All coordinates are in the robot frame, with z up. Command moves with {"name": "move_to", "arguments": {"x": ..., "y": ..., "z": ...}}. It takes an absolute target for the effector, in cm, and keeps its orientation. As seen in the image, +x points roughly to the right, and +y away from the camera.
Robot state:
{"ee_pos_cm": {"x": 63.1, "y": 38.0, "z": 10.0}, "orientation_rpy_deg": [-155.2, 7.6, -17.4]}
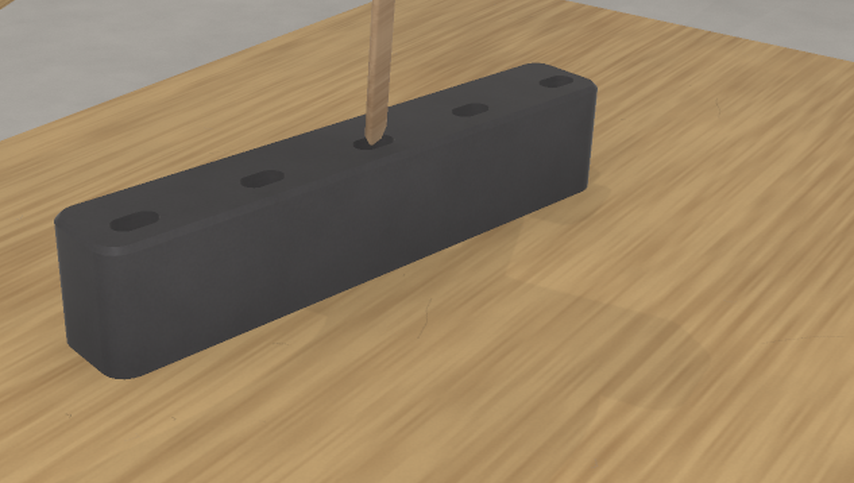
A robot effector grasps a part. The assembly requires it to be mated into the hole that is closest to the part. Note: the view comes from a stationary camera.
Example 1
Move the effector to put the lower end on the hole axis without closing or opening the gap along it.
{"name": "move_to", "arguments": {"x": 63.0, "y": 38.2, "z": 10.0}}
